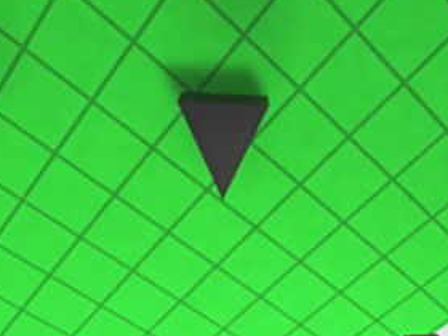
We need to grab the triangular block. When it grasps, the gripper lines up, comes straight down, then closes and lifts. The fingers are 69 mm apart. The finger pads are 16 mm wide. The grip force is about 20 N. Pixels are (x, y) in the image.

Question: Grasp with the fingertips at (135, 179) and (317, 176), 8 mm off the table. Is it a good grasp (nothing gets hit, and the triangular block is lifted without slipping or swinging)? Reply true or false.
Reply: true
